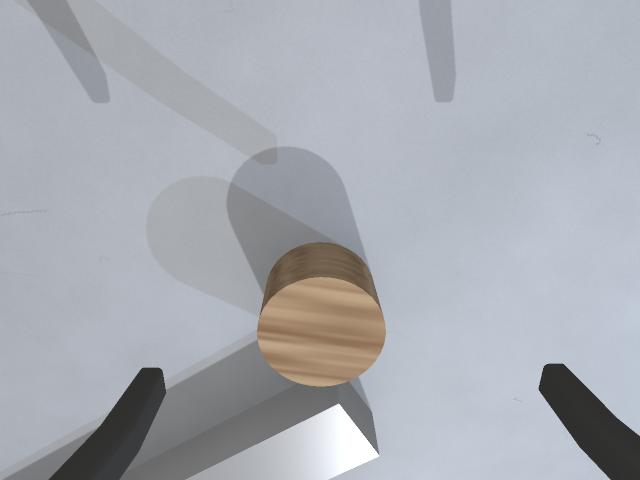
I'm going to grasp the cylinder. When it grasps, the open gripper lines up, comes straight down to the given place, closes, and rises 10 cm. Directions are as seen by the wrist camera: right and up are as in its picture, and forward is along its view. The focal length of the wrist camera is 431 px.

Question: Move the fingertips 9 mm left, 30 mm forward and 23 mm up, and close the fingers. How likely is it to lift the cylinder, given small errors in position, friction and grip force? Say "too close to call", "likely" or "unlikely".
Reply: too close to call
